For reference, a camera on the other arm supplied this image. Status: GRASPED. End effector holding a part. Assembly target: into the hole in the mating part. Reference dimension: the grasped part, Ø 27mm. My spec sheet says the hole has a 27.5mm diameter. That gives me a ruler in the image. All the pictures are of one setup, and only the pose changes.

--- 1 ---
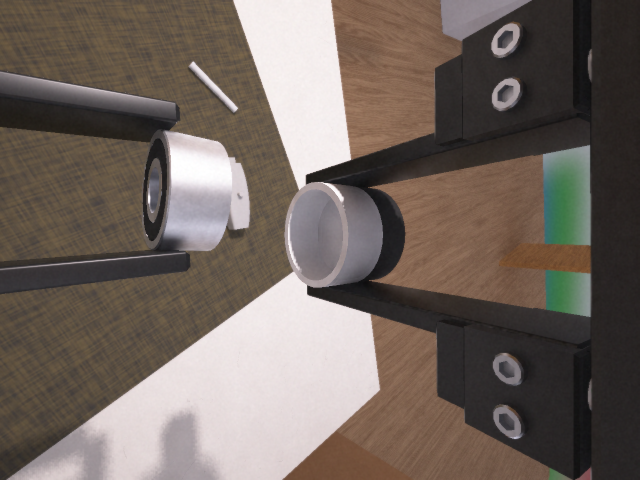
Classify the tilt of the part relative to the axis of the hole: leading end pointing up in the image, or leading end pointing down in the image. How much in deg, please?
down, 3°

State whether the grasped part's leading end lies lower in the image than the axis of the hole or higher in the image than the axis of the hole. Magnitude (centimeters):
higher, 0.98 cm

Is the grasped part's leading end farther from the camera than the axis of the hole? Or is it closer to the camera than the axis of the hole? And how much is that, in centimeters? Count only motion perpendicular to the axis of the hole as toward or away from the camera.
farther, 0.26 cm
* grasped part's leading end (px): (209, 196)

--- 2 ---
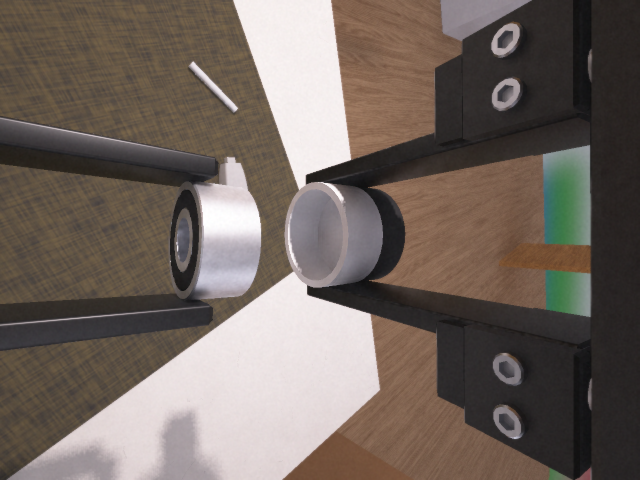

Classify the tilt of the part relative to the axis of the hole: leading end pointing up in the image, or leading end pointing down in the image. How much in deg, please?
down, 3°

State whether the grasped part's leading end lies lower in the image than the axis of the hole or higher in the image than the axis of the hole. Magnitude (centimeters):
lower, 0.14 cm

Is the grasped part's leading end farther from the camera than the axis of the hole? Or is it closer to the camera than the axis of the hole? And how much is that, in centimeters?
closer, 0.19 cm
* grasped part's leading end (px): (235, 241)

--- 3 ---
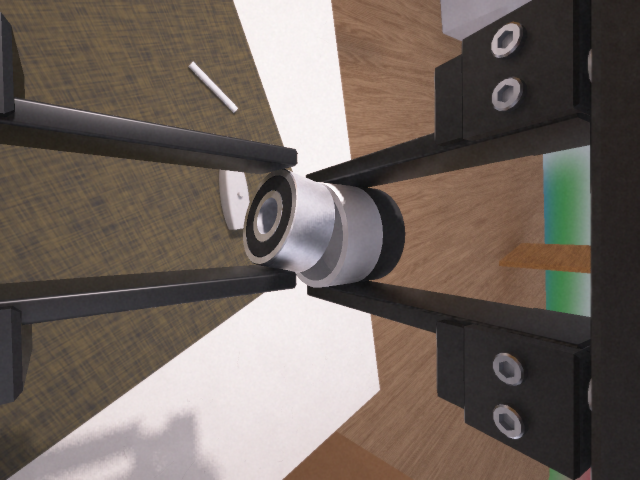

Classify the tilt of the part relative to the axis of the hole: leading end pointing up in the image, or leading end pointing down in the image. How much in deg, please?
down, 14°

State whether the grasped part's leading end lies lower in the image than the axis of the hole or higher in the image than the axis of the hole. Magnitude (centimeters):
higher, 0.24 cm

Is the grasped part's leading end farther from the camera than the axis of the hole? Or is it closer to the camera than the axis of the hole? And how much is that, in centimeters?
closer, 0.01 cm
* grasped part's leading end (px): (303, 227)

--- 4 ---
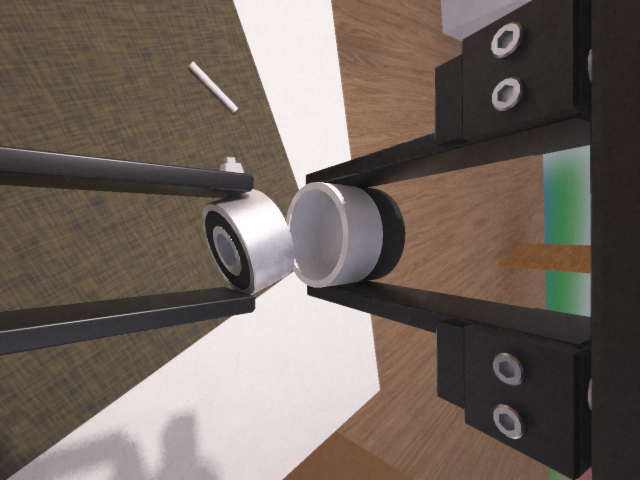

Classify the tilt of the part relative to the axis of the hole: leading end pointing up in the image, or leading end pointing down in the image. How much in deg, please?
up, 20°

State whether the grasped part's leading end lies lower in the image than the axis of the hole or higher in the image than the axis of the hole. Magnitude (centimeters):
higher, 0.03 cm

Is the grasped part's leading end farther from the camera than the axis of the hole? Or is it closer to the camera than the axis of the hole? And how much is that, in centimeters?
farther, 0.55 cm
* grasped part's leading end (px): (265, 234)

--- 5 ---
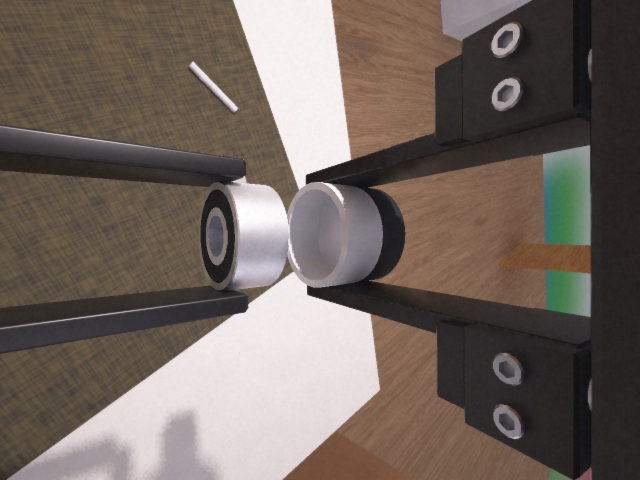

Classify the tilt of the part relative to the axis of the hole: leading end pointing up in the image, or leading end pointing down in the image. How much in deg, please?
0°

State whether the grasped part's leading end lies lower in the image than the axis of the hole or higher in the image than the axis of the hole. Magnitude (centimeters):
0.00 cm

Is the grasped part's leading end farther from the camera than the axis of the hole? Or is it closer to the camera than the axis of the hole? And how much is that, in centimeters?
0.00 cm
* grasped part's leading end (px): (261, 235)

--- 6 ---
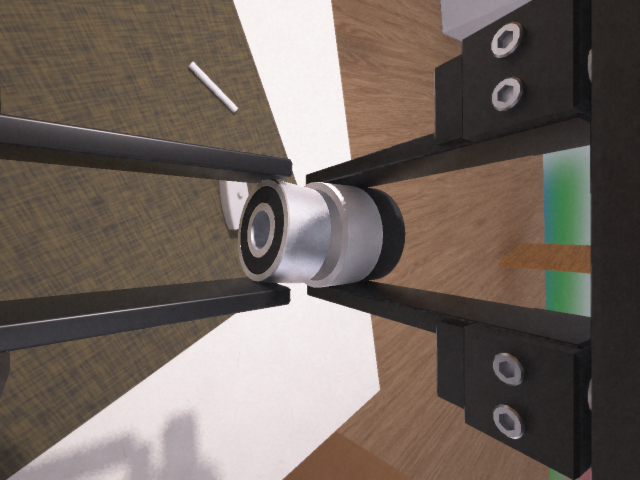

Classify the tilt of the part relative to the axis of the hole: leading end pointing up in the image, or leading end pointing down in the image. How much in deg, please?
down, 7°

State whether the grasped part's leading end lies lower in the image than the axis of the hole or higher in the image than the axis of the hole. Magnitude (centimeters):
lower, 0.01 cm

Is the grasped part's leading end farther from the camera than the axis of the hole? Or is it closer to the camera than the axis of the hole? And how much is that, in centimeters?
closer, 0.28 cm
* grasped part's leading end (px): (299, 235)

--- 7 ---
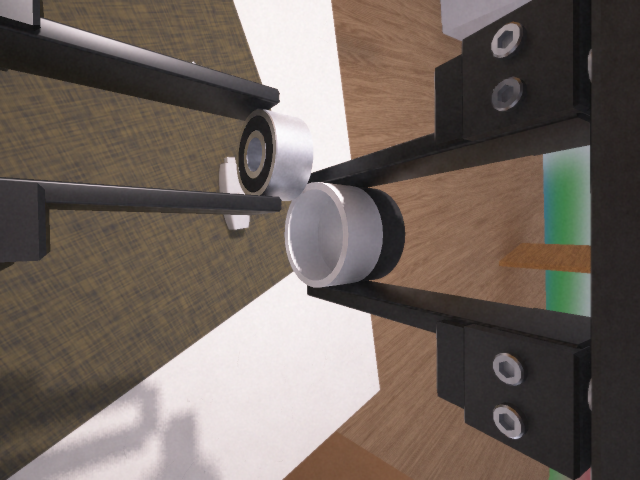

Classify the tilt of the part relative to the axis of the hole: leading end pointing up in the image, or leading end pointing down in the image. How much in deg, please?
0°

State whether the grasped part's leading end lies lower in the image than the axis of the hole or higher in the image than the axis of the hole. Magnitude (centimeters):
higher, 2.28 cm

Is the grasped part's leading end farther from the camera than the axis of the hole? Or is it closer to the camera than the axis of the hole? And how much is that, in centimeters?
farther, 1.56 cm
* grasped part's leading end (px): (288, 159)
